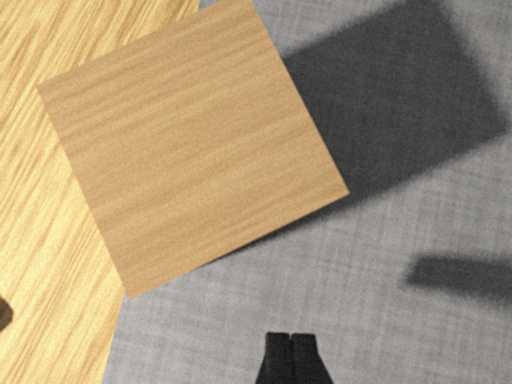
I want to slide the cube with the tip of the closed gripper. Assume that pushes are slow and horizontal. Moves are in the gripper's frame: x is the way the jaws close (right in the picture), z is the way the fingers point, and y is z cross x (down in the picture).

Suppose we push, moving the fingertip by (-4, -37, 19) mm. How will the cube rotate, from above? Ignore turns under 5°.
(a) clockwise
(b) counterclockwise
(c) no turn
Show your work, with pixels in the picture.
The push goes from (289, 347) to (279, 199).
In the picture, it goes mostly up.
The center of mass is at (205, 160). Projected to the push's height, it's at (198, 151).
The push's line passes right of the center of mass.
Pushing up, right of the center of mass, turns it counterclockwise.
Answer: b

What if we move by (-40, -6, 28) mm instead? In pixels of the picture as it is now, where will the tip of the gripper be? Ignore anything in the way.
(169, 270)
